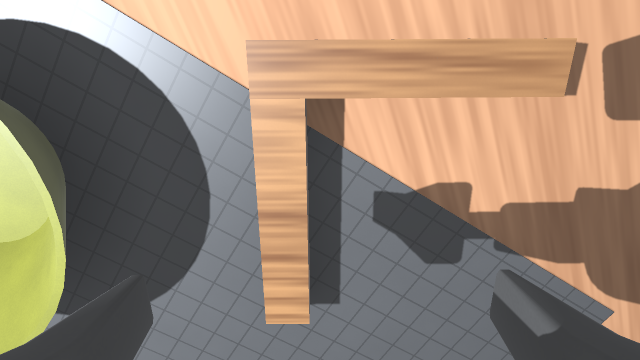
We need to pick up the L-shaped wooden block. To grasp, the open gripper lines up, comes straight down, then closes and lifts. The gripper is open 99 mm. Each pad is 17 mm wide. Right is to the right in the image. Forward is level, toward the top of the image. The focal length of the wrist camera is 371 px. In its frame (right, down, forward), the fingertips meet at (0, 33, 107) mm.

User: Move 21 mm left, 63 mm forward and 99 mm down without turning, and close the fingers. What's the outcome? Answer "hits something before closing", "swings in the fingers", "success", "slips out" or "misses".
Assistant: hits something before closing

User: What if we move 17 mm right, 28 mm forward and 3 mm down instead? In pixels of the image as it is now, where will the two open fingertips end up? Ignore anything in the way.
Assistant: (200, 206) and (566, 201)

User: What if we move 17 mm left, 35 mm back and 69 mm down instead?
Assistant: (185, 266) and (385, 263)
